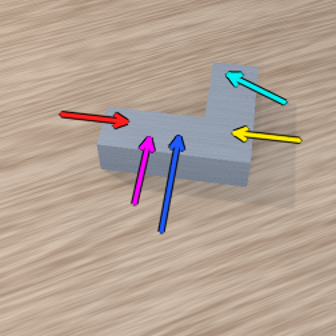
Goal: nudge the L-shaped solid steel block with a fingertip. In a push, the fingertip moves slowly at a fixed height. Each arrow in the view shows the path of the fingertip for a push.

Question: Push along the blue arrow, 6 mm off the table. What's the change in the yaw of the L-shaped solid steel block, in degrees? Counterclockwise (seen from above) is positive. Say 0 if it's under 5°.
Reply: -23

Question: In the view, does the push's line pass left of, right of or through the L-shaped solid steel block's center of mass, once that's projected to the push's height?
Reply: Left of it

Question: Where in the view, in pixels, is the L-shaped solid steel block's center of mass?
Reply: (196, 130)

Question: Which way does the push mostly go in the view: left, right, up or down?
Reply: up

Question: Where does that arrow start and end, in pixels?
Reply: From (161, 231) to (178, 137)
